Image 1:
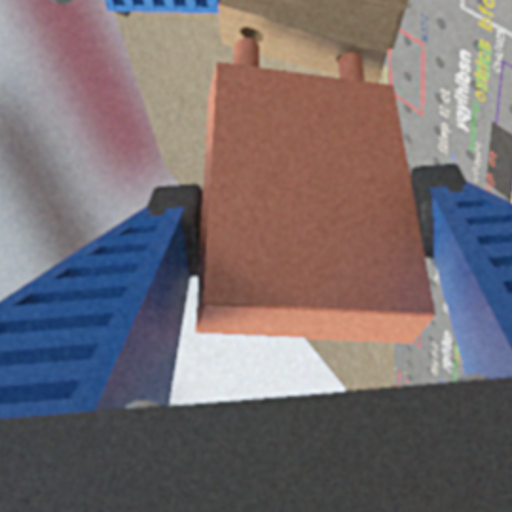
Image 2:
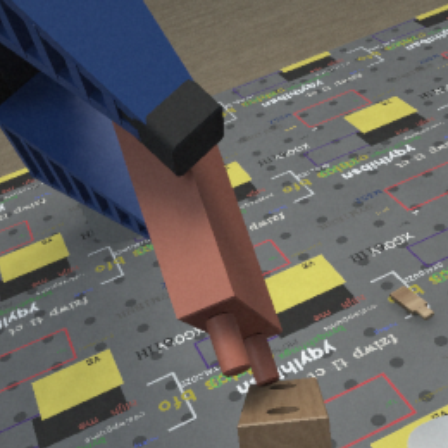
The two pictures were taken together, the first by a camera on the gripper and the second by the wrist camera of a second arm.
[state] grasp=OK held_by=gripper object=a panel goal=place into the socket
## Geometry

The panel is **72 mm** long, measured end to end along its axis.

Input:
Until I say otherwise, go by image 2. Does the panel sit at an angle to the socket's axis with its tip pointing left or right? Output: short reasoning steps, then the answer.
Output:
Tip at x=254, y=378
50 mm back along its center line: x=189, y=186
If it were straight, that would be at x=228, y=151
The difference has a component of 47.0 px left
At about 4.36 px/mm, that's 47.0 / 4.36 = 10.8 mm
Its rear end leans asin(10.8 / 50) = 12° that way, so its tip points right
Answer: Right
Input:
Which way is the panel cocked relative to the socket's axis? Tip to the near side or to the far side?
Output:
Near side
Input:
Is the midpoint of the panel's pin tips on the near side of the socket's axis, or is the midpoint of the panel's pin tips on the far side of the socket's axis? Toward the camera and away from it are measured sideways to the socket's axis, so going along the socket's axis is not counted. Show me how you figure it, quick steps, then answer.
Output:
Image 2: tip at x=254, y=378, socket at x=282, y=397
Image 1: tip at x=299, y=52, socket at x=299, y=48
Let g be the gap along the axis, d the offset away from image 2's camera, and s the offset to the right in image 2
s ≈ -6.0 mm
In image 2 it looks 5.1 mm out along the axis: 0.98 g + 0.2 d = 5.1
In image 1 it looks 0.2 mm across the axis (right is positive): 0.98 d + 0.18 s = 0.2
Solving: g = 4.9 mm, d = 1.3 mm
Answer: Far side
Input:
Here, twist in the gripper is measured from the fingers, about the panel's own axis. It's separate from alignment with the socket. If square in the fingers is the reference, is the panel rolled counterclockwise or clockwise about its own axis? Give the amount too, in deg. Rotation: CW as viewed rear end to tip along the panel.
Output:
17° clockwise
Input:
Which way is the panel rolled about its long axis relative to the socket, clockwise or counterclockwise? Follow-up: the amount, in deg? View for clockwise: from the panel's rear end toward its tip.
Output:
9° clockwise
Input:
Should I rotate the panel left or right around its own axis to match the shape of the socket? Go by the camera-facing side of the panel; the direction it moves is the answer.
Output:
Right
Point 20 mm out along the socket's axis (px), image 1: x=276, y=111
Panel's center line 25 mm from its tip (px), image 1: x=303, y=128
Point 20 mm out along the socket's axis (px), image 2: x=273, y=311
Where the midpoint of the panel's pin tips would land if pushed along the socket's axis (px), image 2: x=257, y=399
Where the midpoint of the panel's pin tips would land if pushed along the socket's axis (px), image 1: x=304, y=37
